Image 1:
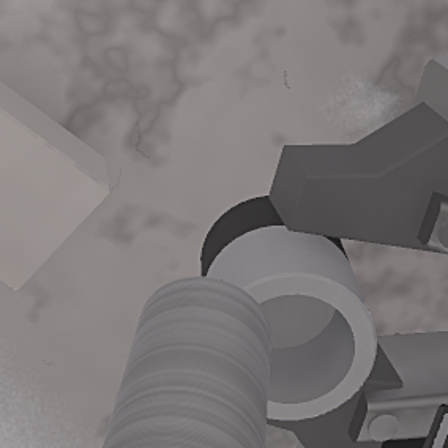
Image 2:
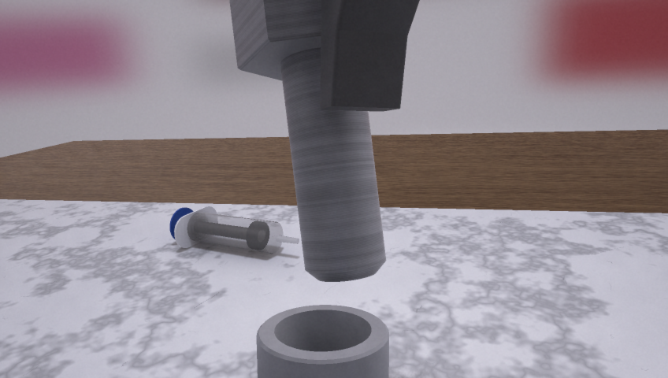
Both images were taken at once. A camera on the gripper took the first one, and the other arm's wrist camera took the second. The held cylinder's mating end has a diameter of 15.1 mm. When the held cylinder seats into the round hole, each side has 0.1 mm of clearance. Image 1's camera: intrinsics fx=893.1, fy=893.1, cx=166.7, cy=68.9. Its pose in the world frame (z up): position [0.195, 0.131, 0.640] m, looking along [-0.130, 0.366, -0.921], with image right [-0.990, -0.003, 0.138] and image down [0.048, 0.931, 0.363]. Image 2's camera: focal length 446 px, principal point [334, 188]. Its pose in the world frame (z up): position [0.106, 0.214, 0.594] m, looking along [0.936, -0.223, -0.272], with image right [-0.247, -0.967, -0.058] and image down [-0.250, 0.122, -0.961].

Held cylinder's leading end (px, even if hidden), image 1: [206, 322]
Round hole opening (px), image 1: [292, 350]
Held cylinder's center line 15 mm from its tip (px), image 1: [190, 415]
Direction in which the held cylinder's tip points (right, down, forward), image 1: [0.15, -0.36, 0.92]
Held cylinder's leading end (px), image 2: [346, 274]
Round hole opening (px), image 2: [323, 328]
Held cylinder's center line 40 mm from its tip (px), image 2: [320, 59]
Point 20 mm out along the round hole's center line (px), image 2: [321, 203]
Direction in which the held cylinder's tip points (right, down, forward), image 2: [0.12, 0.99, 0.00]
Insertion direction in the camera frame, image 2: [0.01, 0.99, 0.12]
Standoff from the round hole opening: 4.9 mm
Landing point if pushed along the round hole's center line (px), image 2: [346, 300]
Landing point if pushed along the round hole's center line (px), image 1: [204, 300]
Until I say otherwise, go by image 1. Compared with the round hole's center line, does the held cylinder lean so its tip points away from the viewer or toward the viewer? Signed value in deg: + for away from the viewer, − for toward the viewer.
-3
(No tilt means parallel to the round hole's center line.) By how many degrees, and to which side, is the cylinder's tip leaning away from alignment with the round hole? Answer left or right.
9 degrees, right
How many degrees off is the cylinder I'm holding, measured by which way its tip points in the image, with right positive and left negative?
9°
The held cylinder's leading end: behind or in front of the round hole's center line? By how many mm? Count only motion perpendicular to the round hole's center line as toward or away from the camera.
In front, 8.5 mm
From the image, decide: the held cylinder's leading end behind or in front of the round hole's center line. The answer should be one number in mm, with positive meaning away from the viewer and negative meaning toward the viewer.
-8.5
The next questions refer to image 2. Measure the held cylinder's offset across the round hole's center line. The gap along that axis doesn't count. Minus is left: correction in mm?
-4.1 mm
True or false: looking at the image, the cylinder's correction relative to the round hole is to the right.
False
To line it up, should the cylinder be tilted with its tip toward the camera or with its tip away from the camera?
Tilt it 7° with its tip away from the camera.
